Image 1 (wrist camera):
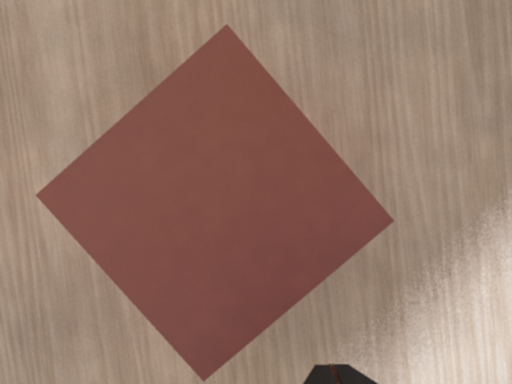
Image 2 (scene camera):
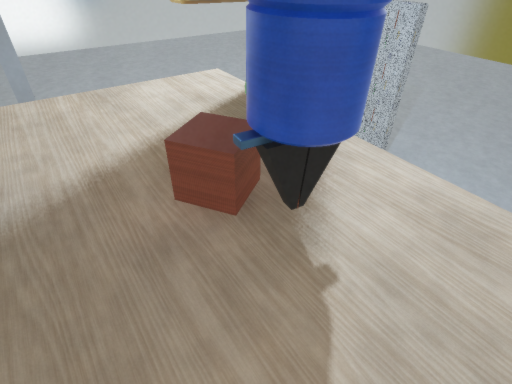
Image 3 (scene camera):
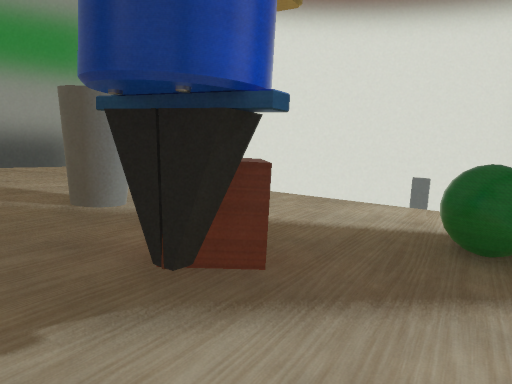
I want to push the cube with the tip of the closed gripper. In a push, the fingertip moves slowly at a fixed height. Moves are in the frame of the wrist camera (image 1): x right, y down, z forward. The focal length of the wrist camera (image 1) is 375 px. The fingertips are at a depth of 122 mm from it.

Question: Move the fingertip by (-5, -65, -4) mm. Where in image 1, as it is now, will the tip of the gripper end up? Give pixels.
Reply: (317, 177)

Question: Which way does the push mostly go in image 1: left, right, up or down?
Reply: up

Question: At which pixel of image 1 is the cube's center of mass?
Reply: (225, 198)

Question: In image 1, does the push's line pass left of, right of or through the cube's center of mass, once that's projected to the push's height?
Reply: Right of it

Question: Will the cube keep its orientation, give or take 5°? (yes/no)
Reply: no
